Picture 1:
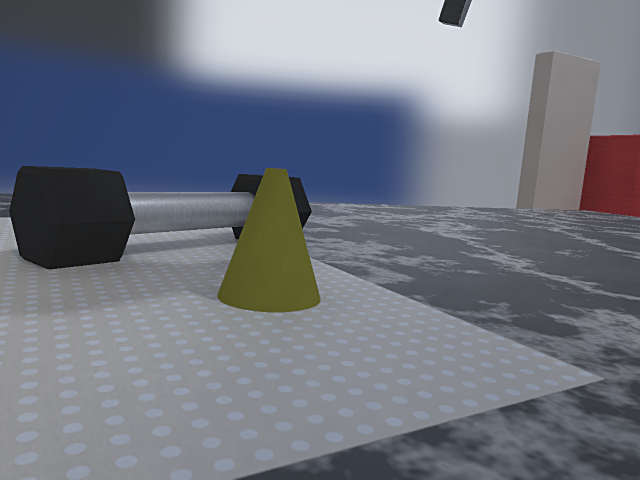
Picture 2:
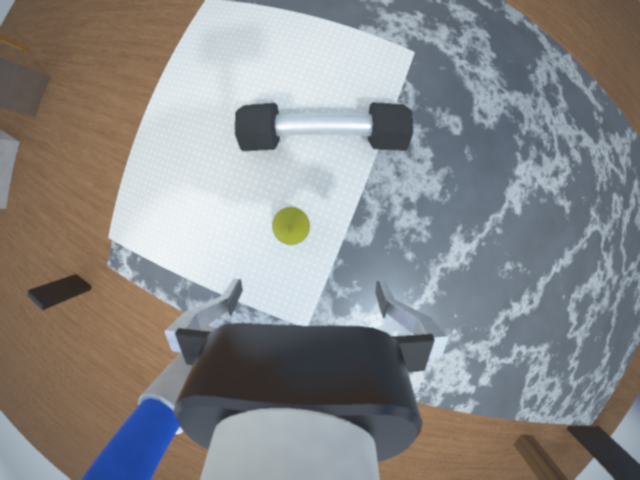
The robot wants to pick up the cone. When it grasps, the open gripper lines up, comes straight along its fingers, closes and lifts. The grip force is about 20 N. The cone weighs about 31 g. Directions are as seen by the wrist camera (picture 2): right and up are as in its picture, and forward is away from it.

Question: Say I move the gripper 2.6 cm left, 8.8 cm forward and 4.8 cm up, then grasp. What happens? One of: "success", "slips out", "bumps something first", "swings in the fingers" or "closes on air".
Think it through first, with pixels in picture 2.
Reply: Open fingertips: [240, 225] and [333, 225]
Their height above the table: 3.5 cm
Way in: clear.
The fingers overlap it by 2.1 cm from their tips.
Width at the pads: 2.0 cm
Once gripped, the pads press on it about 20° from head-on.
Weight: about 31 g
Center of mass: [289, 227]
The pads can hold that.
Answer: success
